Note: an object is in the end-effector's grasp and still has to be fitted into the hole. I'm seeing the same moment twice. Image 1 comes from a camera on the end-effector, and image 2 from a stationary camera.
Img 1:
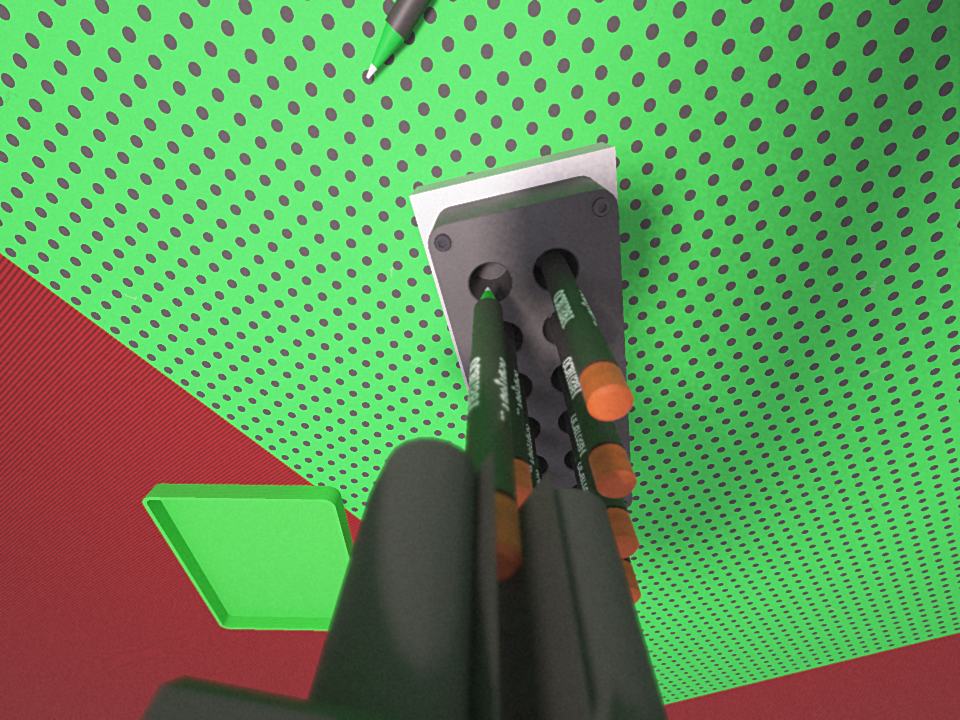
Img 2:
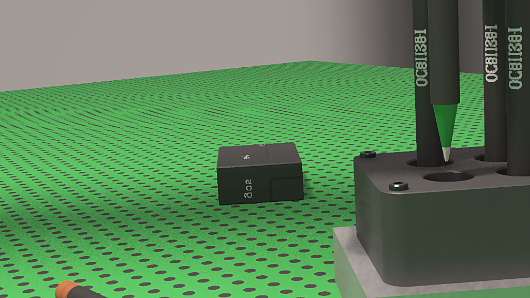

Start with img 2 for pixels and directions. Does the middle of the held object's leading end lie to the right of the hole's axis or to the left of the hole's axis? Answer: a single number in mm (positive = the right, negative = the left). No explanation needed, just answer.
-0.4
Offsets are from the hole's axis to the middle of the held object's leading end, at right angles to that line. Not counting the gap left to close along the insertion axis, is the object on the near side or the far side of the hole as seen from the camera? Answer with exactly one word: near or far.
near
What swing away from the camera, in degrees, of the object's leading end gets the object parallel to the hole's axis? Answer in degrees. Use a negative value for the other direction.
0
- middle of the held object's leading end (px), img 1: (487, 288)
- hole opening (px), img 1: (490, 284)
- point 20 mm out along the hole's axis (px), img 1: (491, 308)
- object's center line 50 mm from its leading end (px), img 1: (488, 368)
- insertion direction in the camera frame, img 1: [0.01, -0.53, 0.85]
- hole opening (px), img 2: (448, 176)
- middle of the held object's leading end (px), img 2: (446, 161)
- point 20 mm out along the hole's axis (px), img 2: (446, 111)
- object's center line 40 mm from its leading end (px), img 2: (443, 28)
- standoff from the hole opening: 4.8 mm
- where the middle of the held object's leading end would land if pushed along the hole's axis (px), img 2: (447, 176)
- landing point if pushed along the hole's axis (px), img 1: (487, 283)
